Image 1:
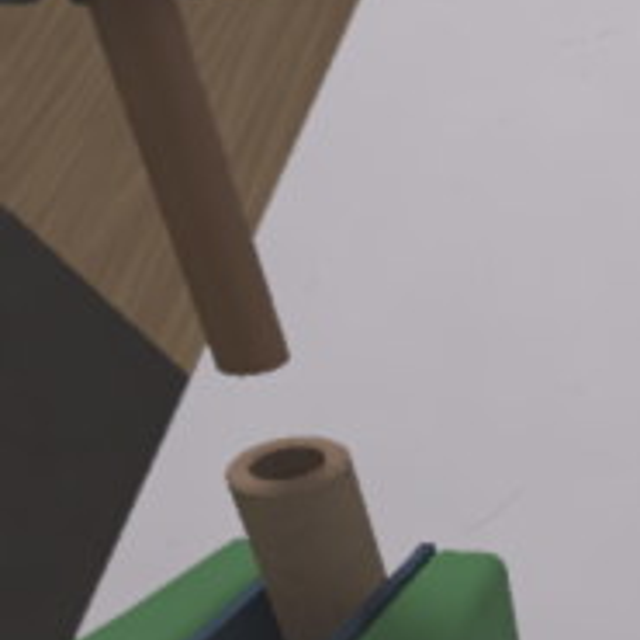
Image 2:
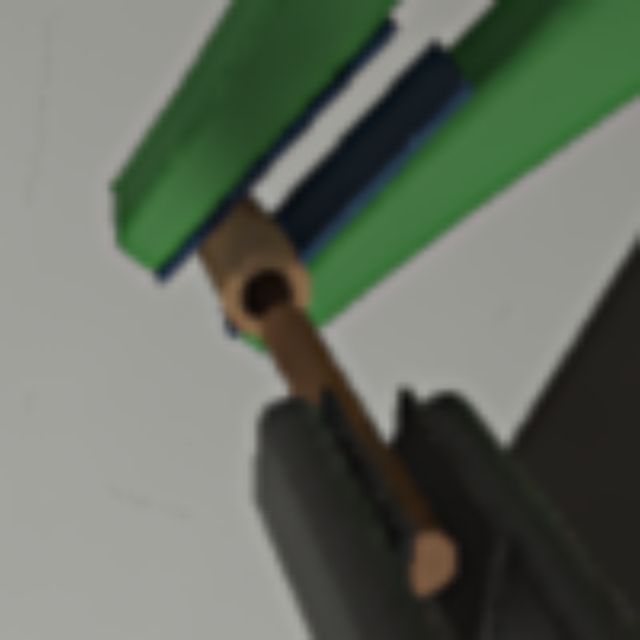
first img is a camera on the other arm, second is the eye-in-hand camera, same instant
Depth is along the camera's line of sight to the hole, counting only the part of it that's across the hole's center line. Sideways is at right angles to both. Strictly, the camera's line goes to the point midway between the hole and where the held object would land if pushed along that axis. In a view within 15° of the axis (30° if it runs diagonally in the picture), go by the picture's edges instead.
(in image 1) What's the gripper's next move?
It's lined up and straight, so slide it straight in.
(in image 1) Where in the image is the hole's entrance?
[287, 461]
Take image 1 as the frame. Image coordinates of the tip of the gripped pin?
[253, 361]
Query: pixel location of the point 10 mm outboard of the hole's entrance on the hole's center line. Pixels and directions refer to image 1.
[250, 351]
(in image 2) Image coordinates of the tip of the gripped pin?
[286, 328]
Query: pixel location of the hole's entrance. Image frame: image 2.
[267, 296]
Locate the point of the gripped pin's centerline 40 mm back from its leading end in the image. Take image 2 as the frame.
[396, 522]
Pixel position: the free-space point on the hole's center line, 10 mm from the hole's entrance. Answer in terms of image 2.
[287, 332]
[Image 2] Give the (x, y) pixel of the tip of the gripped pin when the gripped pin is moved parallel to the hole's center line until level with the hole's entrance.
[267, 296]
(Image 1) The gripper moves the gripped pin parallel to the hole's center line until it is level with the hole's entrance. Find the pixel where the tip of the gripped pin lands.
[287, 461]
